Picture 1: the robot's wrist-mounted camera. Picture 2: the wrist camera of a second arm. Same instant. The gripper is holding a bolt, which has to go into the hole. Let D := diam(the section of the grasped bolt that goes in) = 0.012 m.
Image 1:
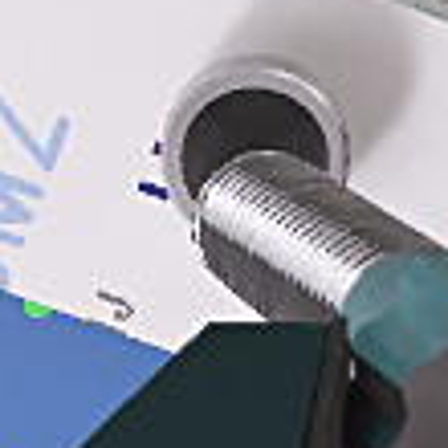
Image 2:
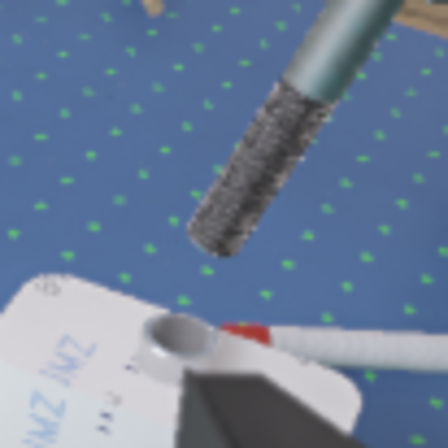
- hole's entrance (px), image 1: [255, 160]
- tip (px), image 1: [263, 221]
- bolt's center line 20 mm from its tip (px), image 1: [336, 274]
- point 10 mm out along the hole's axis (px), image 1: [254, 182]
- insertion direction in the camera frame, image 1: [-0.12, -0.26, 0.96]
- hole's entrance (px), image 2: [180, 335]
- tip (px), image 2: [211, 241]
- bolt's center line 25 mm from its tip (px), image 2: [275, 142]
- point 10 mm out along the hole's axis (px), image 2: [190, 298]
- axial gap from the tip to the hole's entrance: 25 mm
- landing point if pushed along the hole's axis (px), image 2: [184, 336]
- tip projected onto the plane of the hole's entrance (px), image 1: [265, 162]
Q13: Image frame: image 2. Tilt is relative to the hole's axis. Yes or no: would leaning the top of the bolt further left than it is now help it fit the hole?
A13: yes
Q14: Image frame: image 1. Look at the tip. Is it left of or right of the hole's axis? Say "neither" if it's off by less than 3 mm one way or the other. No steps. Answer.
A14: neither
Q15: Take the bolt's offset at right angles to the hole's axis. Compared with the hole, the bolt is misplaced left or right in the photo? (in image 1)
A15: Right
